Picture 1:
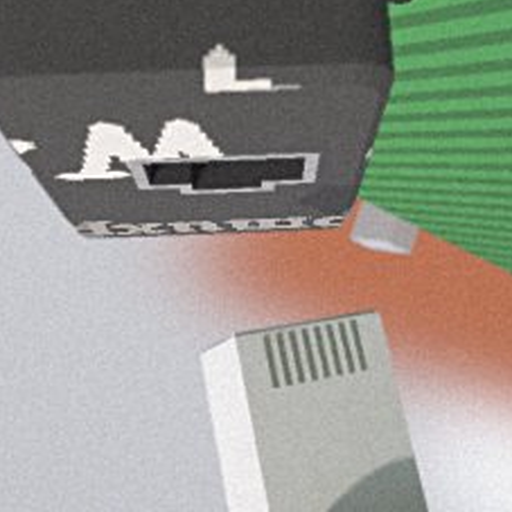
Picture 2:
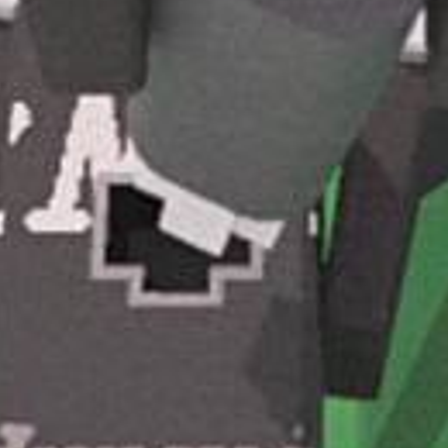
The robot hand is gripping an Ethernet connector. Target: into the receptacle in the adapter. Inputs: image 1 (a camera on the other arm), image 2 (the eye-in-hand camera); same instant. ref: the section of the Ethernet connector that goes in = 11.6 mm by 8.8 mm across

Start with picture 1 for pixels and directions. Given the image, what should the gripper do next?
Tilt the Ethernet connector's tail end 10° to the left, pivoting on its tip. Twist it 24° anticlockwise, as seen from its tail end. Move the Ethernet connector 4.4 mm to the left. Then slide it straight in.
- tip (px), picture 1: [288, 329]
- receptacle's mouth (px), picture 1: [225, 171]
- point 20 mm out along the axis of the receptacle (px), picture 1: [232, 453]
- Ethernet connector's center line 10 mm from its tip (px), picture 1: [320, 477]
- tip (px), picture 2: [220, 180]
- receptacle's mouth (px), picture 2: [178, 225]
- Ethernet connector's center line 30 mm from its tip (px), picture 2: [267, 42]
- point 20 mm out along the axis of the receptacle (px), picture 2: [152, 152]
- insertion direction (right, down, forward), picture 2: [0.00, 0.36, 0.93]
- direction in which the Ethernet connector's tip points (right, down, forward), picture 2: [-0.17, 0.36, 0.92]
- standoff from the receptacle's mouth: 11.9 mm
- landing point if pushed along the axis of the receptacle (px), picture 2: [230, 221]
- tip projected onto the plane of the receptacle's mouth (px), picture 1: [281, 168]
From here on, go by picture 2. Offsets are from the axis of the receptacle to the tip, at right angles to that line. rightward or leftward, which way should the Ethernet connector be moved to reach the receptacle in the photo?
leftward
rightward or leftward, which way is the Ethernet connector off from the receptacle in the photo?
rightward
